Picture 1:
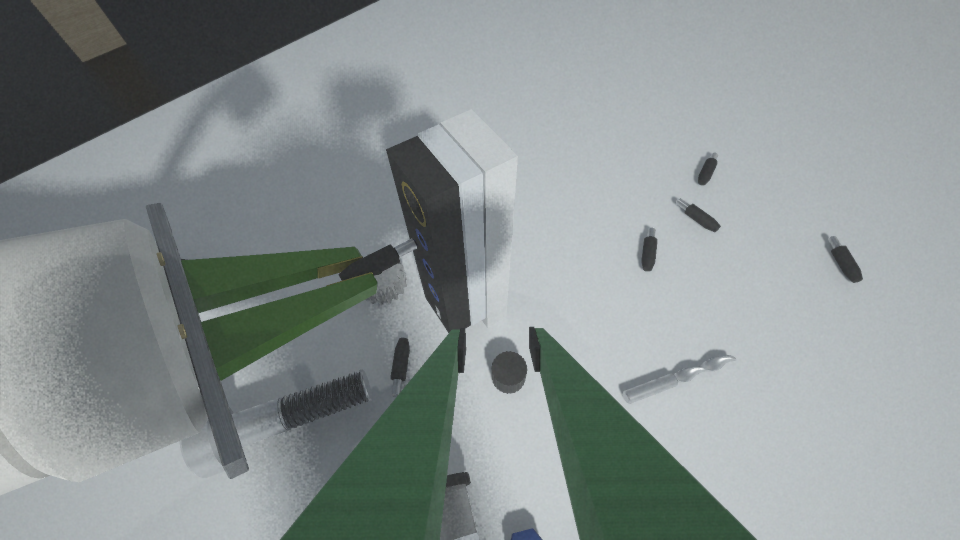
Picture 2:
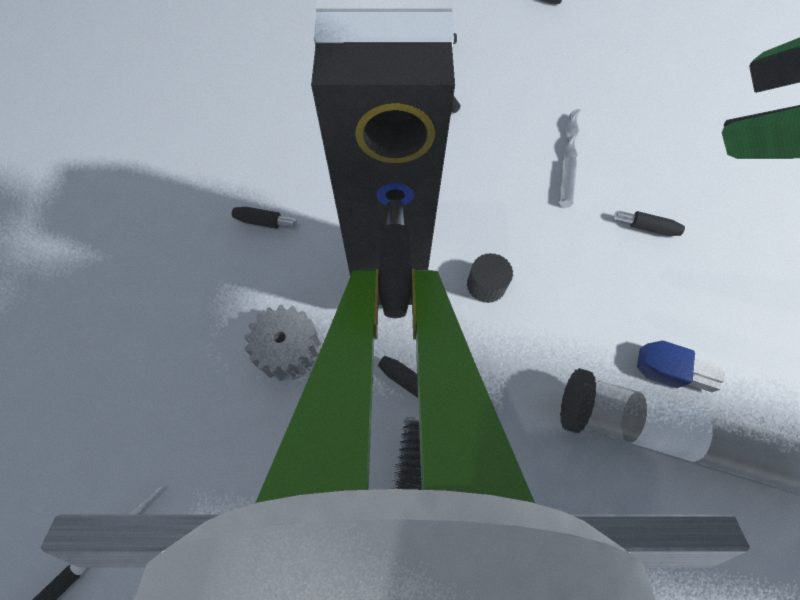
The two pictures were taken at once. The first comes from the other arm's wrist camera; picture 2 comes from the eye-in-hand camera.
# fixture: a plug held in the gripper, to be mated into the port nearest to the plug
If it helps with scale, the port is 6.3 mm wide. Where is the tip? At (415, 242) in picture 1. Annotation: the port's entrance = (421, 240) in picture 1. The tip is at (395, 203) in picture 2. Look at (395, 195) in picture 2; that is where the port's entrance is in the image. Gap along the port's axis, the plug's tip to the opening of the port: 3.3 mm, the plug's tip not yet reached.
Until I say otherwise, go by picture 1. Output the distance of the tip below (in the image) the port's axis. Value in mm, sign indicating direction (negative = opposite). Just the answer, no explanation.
-0.2
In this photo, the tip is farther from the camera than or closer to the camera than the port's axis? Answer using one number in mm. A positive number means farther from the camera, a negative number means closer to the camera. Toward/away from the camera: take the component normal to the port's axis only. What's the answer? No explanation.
-0.2
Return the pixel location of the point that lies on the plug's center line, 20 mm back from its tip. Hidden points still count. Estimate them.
(377, 262)
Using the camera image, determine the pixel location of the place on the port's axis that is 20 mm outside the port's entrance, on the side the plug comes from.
(384, 259)
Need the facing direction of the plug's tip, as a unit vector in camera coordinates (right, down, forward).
[0.84, -0.47, 0.27]
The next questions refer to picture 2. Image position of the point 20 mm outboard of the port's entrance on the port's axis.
(395, 249)
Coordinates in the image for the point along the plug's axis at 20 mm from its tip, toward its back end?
(395, 258)
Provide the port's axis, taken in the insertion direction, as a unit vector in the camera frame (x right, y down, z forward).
[0.00, -0.91, 0.41]
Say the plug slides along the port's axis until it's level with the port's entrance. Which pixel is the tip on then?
(395, 194)
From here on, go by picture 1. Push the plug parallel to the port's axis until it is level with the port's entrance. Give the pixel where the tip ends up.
(421, 239)
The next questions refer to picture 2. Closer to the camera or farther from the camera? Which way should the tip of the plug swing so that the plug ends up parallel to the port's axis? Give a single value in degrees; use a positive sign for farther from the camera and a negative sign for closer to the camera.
0
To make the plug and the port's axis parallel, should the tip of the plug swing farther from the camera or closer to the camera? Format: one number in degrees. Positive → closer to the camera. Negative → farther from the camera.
0
